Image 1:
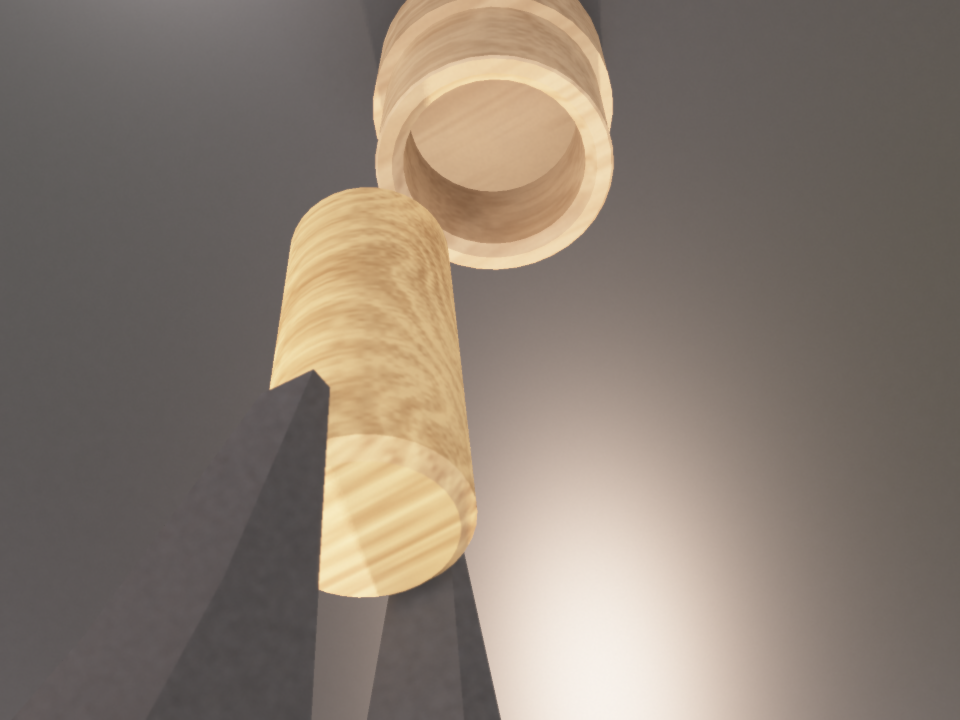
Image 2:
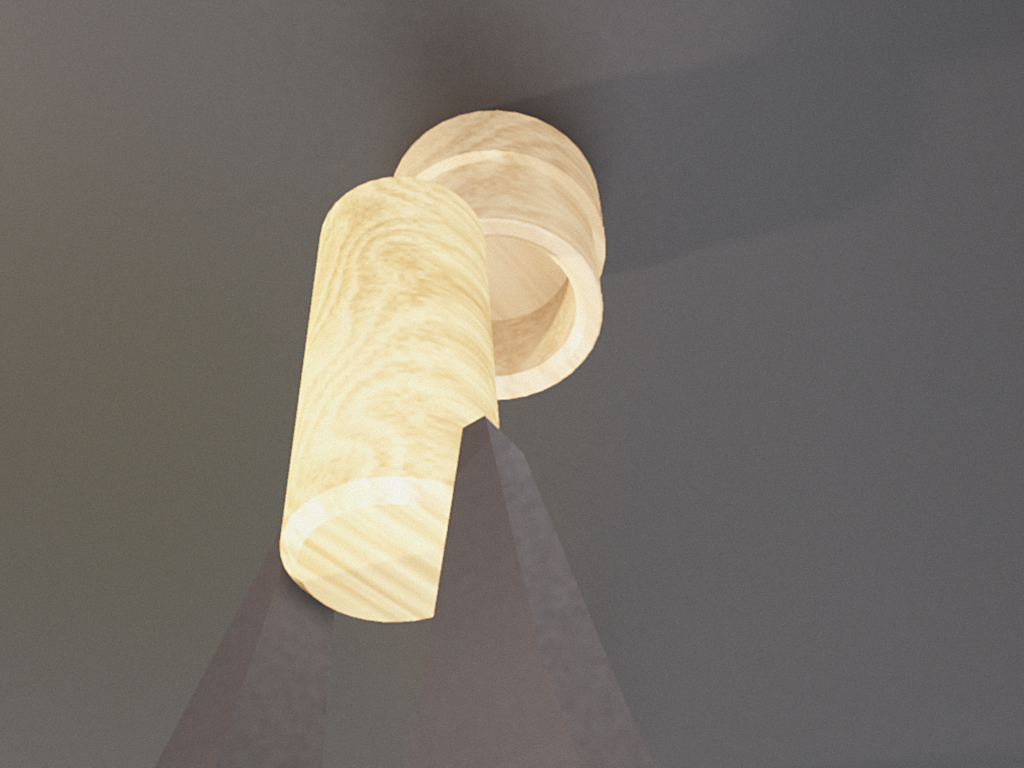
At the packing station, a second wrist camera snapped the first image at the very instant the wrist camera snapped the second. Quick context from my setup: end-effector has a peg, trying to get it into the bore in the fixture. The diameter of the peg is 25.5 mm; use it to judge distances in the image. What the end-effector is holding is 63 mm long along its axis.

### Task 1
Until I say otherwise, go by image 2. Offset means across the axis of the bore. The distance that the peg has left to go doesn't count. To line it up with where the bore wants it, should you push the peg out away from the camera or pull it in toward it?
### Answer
Push out
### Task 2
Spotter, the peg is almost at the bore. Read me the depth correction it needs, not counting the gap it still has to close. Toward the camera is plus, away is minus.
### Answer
-17.3 mm
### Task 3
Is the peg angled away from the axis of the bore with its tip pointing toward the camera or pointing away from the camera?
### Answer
toward
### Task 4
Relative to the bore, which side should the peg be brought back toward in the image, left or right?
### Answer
Right
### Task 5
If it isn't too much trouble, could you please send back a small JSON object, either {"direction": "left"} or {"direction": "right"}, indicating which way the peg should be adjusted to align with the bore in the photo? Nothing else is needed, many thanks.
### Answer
{"direction": "right"}
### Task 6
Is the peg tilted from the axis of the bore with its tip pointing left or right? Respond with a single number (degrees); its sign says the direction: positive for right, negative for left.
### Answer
-4
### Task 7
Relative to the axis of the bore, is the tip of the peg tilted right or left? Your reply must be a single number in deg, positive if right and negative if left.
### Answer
-4
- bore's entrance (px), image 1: (494, 171)
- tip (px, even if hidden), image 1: (370, 253)
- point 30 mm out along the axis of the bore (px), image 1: (497, 276)
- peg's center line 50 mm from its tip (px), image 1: (366, 457)
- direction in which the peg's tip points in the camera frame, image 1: [-0.08, -0.59, 0.81]
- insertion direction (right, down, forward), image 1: [0.00, -0.63, 0.78]
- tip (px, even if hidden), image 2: (403, 240)
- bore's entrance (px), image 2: (492, 316)
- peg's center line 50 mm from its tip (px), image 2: (397, 480)
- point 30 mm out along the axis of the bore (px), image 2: (489, 431)
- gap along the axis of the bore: 6.2 mm
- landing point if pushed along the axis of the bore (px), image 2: (406, 220)
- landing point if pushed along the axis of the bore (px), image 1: (373, 232)
